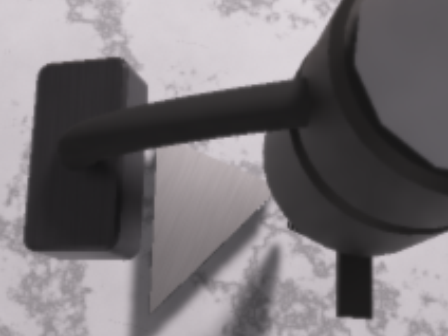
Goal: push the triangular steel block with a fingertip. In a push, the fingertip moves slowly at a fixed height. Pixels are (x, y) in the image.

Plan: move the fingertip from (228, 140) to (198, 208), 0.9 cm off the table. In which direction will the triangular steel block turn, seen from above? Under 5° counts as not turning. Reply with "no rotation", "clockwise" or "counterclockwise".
no rotation
